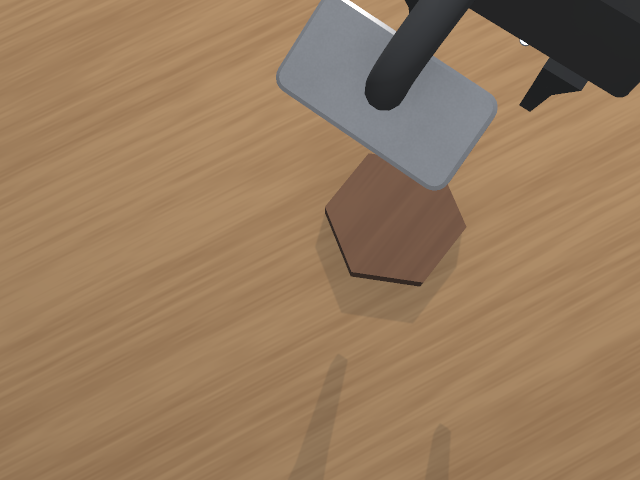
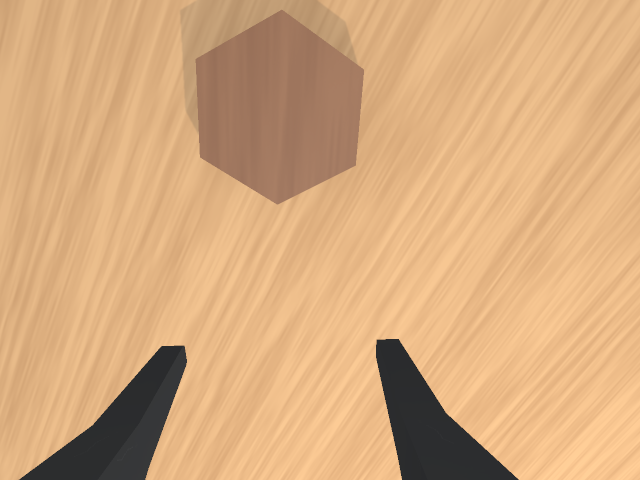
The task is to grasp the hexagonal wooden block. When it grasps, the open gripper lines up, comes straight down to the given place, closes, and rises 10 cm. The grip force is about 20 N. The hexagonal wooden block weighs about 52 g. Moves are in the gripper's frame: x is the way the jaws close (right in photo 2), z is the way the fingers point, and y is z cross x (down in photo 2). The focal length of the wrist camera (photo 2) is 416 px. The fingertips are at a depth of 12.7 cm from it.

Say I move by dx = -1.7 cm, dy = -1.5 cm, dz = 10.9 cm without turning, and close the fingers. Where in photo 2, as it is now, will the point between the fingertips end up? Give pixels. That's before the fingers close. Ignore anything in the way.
(260, 205)

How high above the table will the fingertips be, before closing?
0.6 cm

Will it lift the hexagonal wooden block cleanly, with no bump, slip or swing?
No.

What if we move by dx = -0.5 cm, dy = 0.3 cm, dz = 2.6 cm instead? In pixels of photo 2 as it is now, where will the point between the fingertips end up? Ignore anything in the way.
(272, 313)

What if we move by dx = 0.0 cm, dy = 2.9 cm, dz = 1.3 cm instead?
(287, 396)

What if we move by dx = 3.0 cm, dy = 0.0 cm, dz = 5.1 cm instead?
(358, 275)

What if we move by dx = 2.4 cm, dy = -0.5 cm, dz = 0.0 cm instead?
(359, 334)

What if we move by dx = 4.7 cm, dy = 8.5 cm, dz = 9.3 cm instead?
(377, 374)

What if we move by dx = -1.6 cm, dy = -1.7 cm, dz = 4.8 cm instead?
(245, 243)

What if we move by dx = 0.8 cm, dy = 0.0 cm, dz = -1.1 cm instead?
(308, 373)
